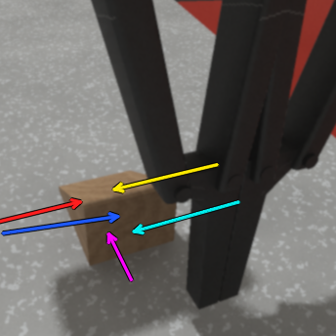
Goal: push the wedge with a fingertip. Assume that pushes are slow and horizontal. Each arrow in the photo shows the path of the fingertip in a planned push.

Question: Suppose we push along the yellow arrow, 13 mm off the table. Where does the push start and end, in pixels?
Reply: From (217, 164) to (114, 189)

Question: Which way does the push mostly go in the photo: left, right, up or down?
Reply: left

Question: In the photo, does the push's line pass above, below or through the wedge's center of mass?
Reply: Above it

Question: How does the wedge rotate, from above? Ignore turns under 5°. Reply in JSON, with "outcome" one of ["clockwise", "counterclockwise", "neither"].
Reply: {"outcome": "counterclockwise"}
